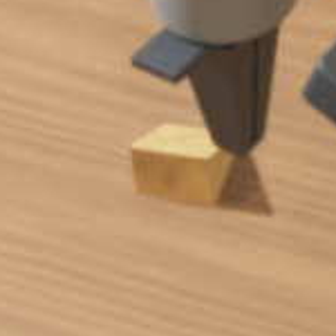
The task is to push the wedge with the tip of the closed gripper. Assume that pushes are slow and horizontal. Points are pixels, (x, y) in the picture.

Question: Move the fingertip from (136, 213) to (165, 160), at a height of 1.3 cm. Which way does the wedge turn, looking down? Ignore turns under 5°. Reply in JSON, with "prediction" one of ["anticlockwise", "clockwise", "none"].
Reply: {"prediction": "clockwise"}
